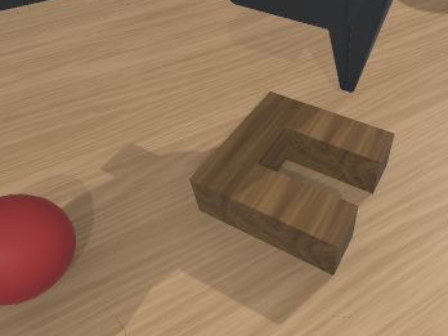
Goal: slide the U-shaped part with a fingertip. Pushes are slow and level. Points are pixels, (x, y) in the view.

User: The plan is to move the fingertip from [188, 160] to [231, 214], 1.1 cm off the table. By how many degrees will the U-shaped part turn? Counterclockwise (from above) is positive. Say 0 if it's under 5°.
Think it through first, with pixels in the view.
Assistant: In the view, it goes mostly down.
The center of mass is at [290, 168]. Projected to the push's height, it's at [290, 173].
The push's line passes left of the center of mass.
Pushing down, left of the center of mass, turns it counterclockwise.
Answer: 26
